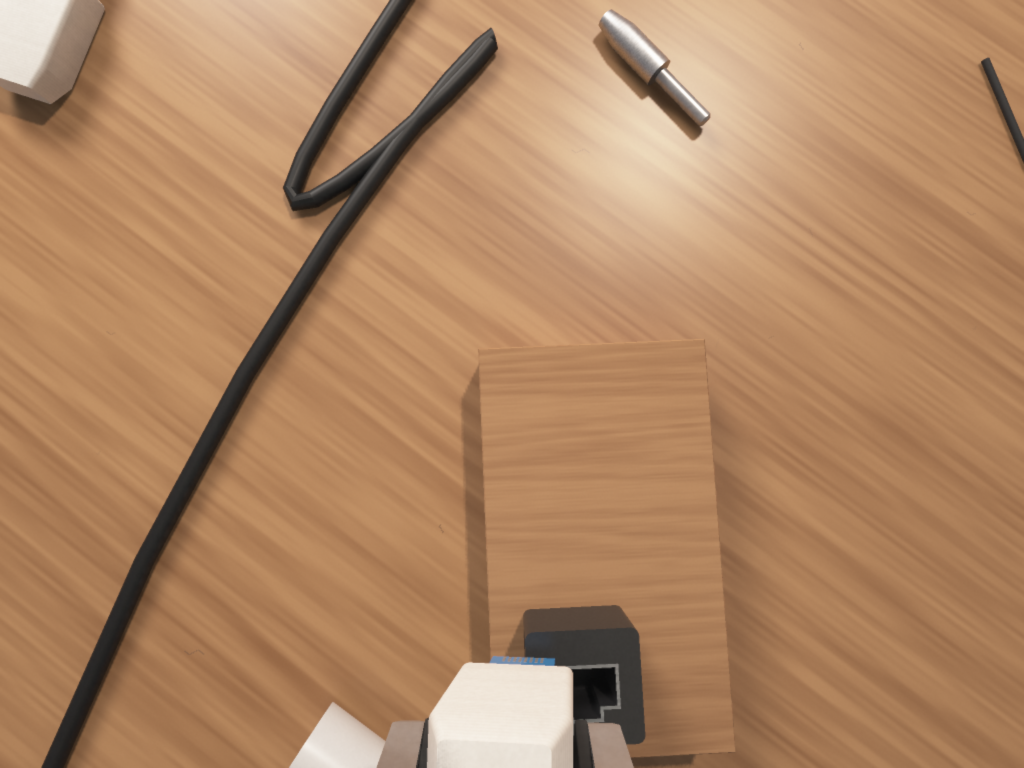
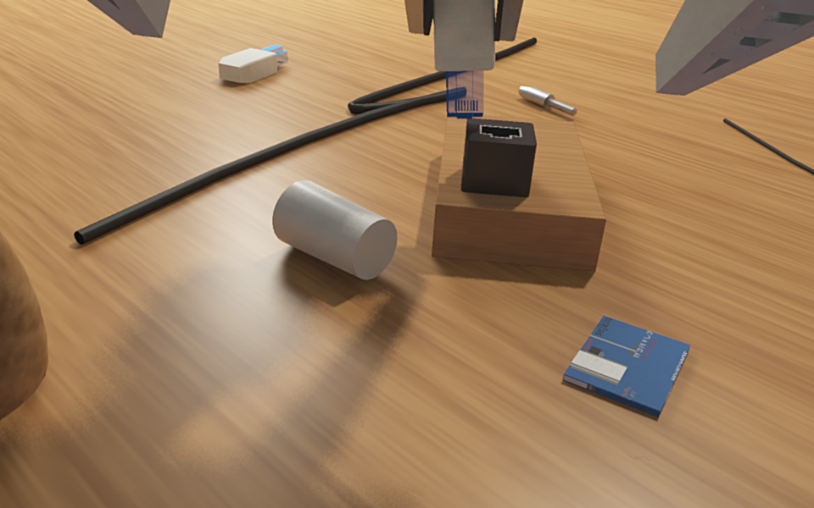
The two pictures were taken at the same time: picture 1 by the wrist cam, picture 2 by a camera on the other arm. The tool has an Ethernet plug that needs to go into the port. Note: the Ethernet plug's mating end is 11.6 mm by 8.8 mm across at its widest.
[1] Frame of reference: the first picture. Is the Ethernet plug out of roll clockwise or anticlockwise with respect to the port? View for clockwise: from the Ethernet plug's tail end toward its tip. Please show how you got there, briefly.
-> Across its tip, its midline runs from (492, 674) to (554, 677)
Matched to the port, that would run from (492, 676) to (554, 675)
So it's rolled about 3° clockwise
Answer: clockwise
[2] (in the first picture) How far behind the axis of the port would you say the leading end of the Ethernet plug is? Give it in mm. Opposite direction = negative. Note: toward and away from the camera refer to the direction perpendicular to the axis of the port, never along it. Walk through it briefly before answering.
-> The first picture: tip at (523, 675), port at (584, 687)
The second picture: tip at (465, 114), port at (500, 131)
Let g be the gap along the axis, d the offset away from the first picture's camera, and s the offset to the right in the first picture
s ≈ -10.8 mm
In the first picture it looks -5.2 mm out along the axis: 0.35 g + 0.93 d + 0.11 s = -5.2
In the second picture it looks 4.0 mm out along the axis: 0.94 g - 0.32 d + 0.07 s = 4.0
Solving: g = 3.2 mm, d = -5.5 mm
Answer: -5.5
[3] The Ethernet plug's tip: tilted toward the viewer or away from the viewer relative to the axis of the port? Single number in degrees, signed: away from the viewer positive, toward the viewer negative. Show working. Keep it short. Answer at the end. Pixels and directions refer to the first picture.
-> Tip at (523, 675)
30 mm back along its center line: (507, 733)
If it were straight, that would be at (529, 752)
The difference has a component of 22.2 px toward the viewer
At about 7.47 px/mm, that's 22.2 / 7.47 = 3.0 mm
Its tail end leans asin(3.0 / 30) = 6° that way, so its tip points away from the viewer
Answer: +6
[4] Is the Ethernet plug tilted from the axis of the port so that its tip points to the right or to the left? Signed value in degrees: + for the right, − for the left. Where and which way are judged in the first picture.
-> +5
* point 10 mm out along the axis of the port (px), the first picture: (591, 709)
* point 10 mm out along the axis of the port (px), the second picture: (504, 100)
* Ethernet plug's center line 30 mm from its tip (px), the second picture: (464, 18)
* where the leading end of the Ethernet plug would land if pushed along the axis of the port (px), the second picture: (464, 124)
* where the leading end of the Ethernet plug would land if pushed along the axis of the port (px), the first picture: (523, 669)
